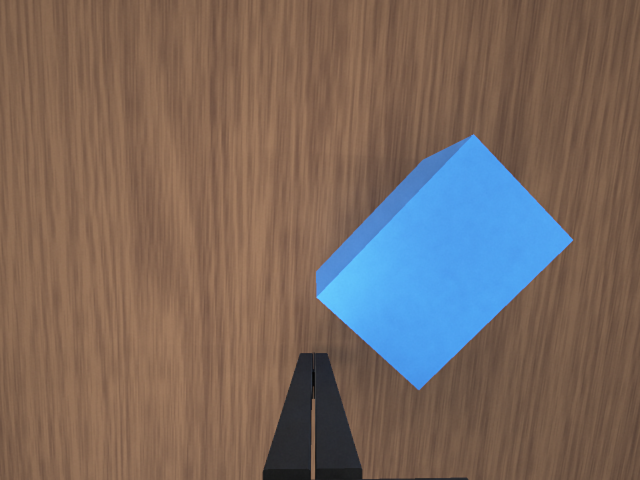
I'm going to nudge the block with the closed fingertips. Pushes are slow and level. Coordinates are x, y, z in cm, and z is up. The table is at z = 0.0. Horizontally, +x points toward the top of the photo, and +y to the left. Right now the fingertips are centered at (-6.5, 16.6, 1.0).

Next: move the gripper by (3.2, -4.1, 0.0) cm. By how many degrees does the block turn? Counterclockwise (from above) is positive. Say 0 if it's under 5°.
14

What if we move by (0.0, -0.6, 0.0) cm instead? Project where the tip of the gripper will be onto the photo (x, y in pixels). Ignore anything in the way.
(325, 364)

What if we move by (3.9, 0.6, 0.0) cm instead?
(301, 295)
